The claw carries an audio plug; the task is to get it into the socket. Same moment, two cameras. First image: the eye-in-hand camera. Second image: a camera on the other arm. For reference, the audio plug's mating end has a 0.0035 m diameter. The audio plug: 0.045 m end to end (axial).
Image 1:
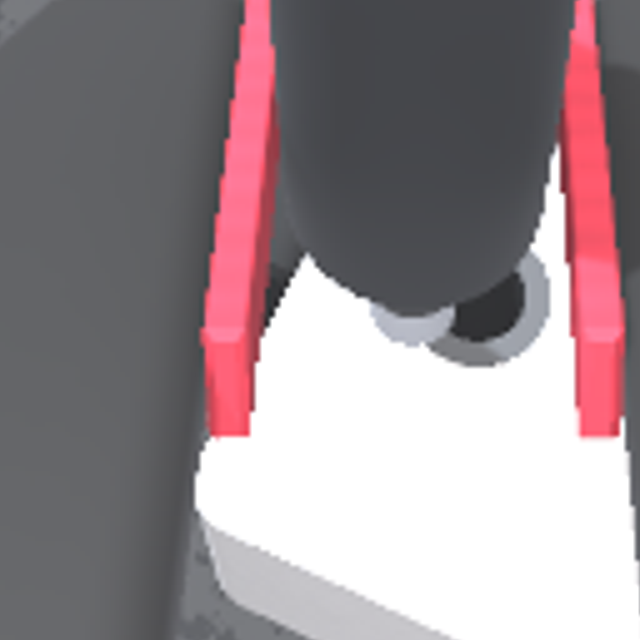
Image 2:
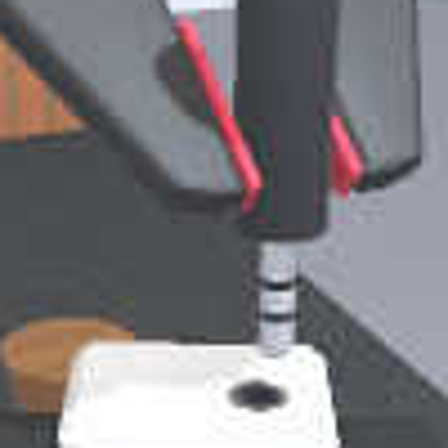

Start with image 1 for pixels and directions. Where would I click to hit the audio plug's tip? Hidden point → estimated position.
(412, 309)

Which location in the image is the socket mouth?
(477, 296)

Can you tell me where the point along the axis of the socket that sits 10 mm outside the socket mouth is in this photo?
(484, 213)

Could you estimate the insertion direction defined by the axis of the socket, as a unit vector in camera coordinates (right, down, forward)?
[-0.01, 0.43, 0.90]

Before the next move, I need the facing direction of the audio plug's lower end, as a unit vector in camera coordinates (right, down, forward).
[-0.01, 0.43, 0.90]

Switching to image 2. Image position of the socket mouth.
(258, 396)

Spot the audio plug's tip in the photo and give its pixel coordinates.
(275, 353)

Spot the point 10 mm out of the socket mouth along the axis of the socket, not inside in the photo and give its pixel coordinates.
(261, 307)

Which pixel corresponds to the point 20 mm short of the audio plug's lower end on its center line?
(282, 166)

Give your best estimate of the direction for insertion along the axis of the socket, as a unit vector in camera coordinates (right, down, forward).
[0.01, 0.88, 0.47]

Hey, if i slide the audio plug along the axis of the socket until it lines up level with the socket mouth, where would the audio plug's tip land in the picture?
(274, 383)

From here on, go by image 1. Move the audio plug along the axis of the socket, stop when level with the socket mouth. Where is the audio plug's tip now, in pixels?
(411, 336)

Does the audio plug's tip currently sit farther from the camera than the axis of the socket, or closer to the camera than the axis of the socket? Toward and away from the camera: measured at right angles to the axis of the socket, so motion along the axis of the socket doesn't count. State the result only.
closer

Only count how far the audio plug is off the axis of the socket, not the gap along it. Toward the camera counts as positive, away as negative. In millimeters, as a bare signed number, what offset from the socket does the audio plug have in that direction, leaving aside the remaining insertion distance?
1.9

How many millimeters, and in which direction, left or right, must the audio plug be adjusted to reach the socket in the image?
2.7 mm, right

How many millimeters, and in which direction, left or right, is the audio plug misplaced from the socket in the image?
2.7 mm, left

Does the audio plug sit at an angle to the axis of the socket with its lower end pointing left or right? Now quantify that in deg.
0°
